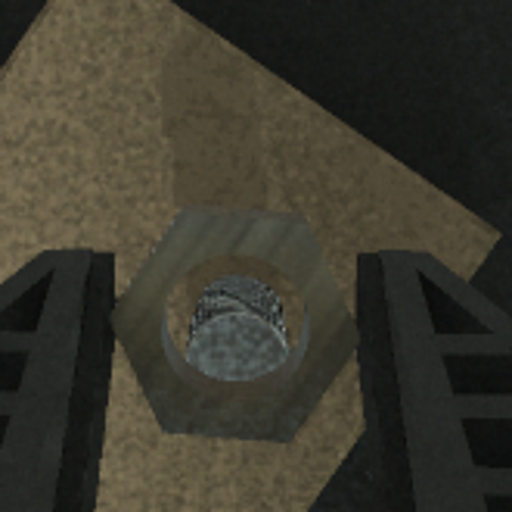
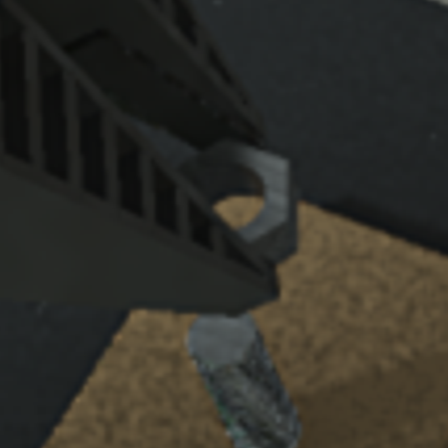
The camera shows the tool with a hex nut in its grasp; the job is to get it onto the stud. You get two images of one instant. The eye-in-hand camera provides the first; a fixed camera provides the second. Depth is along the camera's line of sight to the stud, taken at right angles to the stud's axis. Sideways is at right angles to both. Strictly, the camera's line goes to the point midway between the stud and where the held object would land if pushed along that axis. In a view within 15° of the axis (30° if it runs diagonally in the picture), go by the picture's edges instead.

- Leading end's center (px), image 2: (240, 230)
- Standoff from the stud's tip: 19.5 mm
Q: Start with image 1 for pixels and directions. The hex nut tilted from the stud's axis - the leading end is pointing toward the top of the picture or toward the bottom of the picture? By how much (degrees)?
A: 0 degrees
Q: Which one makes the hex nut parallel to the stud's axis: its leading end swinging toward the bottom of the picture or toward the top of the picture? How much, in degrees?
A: 0 degrees
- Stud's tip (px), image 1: (238, 364)
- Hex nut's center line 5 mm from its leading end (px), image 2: (229, 205)
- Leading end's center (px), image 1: (235, 311)
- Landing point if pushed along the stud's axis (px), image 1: (235, 274)
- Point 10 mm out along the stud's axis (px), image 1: (238, 390)
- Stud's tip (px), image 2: (221, 334)
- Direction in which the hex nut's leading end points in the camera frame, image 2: [0.05, 0.51, 0.86]
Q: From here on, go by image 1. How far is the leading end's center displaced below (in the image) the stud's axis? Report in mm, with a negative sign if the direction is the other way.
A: -6.7
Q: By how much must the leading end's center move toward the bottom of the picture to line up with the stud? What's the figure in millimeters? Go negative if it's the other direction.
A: 6.7
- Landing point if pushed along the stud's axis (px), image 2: (281, 322)
